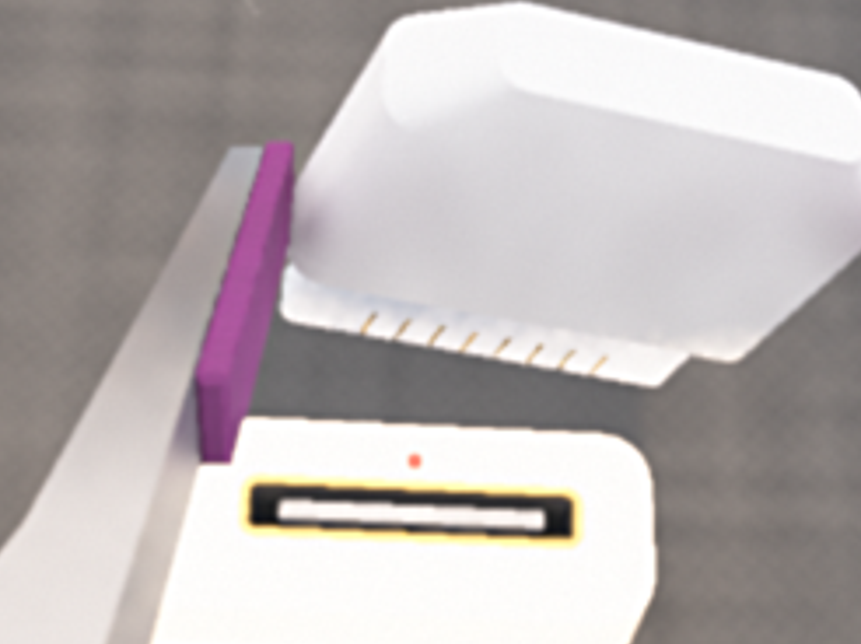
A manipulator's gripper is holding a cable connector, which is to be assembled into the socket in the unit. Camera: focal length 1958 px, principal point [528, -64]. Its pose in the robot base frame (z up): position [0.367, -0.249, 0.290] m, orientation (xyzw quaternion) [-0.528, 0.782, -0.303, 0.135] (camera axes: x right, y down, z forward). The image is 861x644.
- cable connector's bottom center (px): [476, 327]
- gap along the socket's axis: 46.9 mm
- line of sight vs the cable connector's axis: 32°
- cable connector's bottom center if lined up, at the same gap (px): [447, 298]
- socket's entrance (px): [412, 511]
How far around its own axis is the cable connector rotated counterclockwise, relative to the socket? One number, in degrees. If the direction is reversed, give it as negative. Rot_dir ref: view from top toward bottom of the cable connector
0
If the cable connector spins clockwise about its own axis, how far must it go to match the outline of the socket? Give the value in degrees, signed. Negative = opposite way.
0
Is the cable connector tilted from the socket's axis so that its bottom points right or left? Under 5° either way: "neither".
left
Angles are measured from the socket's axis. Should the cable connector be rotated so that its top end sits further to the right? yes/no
no
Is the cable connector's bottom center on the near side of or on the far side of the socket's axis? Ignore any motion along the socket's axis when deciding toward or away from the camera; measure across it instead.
near side
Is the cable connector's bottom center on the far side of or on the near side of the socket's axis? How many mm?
near side, 2.3 mm
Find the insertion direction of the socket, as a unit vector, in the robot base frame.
[0.00, 0.00, -1.00]
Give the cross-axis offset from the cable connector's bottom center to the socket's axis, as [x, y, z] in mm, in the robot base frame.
[3.5, 1.3, 0.0]
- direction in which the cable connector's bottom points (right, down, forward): [-0.37, 0.56, 0.74]
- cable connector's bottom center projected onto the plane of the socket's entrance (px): [436, 537]
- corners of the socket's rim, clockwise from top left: [249, 480], [575, 494], [576, 542], [244, 528]
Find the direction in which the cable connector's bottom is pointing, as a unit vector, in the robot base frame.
[0.13, 0.24, -0.96]
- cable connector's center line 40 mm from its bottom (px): [681, 89]
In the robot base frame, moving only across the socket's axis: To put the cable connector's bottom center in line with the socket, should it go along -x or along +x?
+x
